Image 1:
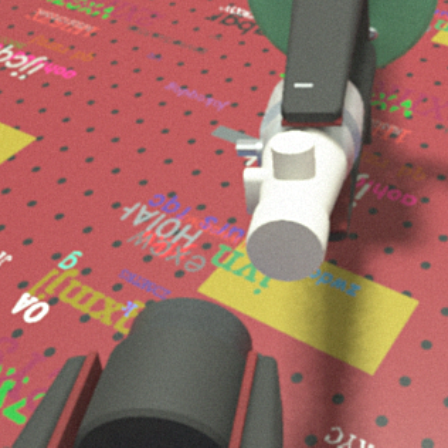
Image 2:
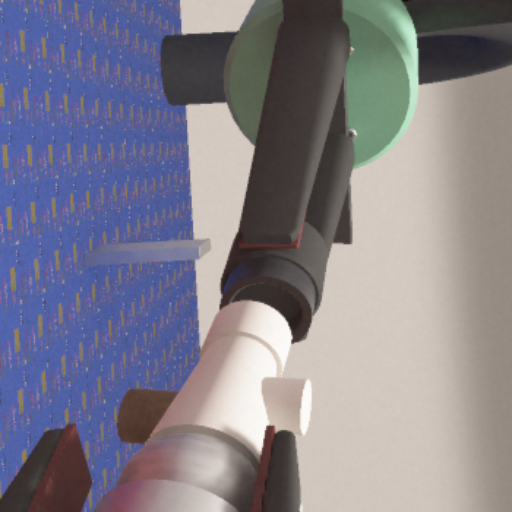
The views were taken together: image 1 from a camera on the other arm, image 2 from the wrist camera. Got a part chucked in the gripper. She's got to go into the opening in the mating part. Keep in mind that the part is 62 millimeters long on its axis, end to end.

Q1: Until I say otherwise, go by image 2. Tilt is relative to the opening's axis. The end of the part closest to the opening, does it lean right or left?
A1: It leans right.
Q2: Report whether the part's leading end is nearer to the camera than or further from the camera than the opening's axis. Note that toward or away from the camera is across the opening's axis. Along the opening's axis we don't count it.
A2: nearer
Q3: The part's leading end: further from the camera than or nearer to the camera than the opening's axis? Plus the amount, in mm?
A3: 14.1 mm nearer
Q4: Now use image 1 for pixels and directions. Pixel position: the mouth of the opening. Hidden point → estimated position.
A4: (191, 342)
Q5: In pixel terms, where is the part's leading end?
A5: (284, 250)
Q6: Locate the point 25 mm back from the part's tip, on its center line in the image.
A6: (300, 183)
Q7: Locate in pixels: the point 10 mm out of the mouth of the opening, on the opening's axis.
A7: (203, 301)
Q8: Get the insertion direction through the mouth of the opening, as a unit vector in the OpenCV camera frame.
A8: [-0.01, 0.50, -0.86]
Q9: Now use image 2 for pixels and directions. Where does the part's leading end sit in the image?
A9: (252, 330)
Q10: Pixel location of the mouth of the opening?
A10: (265, 313)
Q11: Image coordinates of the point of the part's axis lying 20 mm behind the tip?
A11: (225, 406)
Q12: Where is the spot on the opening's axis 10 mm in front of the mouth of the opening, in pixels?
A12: (258, 343)
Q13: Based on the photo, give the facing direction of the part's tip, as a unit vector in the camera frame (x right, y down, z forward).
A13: [0.13, -0.48, 0.87]
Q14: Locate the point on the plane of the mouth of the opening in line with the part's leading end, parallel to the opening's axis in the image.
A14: (269, 264)
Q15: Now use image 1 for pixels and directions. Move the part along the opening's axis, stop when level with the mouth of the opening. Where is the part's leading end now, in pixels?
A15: (269, 334)
